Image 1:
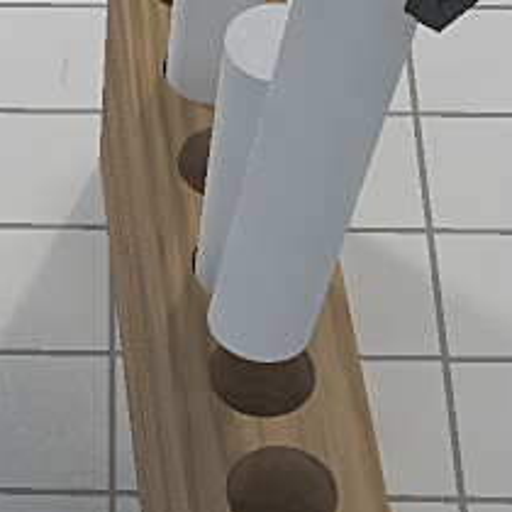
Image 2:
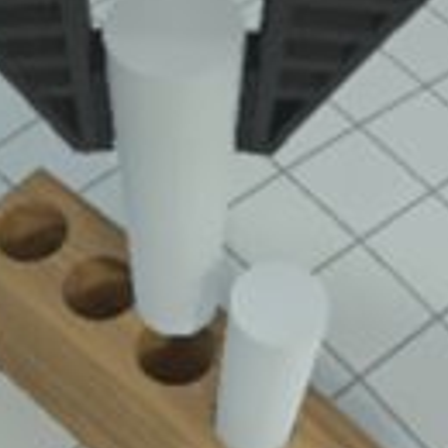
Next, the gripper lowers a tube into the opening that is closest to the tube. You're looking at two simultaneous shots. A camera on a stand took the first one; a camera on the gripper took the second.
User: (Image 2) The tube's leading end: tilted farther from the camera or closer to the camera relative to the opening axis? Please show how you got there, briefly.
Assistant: If it were straight, the tube would be seen about 30° from end-on
It's seen about 22° from end-on
Its back end leans 30 - 22 = 8° closer to the camera, so its leading end points farther from the camera
Answer: Farther
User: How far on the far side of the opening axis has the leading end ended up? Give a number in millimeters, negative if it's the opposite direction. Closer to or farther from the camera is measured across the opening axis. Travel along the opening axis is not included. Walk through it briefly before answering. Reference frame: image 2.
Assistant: Image 2: leading end at (176, 299), opening at (175, 350)
Image 1: leading end at (258, 326), opening at (262, 373)
Let g be the gap along the axis, d the offset away from image 2's camera, and s the offset to the right in image 2
s ≈ 0.1 mm
In image 2 it looks 12.8 mm out along the axis: 0.45 g + 0.89 d = 12.8
In image 1 it looks 8.5 mm out along the axis: 0.6 g - 0.69 d + 0.4 s = 8.5
Solving: g = 19.4 mm, d = 4.6 mm
Answer: 4.6
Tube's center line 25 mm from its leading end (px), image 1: (288, 229)
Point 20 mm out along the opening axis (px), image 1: (274, 310)
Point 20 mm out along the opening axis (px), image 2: (176, 313)
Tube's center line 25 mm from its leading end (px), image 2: (176, 258)
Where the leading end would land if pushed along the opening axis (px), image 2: (175, 335)
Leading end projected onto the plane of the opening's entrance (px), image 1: (247, 386)
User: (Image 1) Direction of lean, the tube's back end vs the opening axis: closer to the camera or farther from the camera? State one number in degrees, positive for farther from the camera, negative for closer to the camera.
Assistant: 7
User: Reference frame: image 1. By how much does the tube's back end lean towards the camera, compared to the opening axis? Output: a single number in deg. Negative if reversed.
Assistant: -7
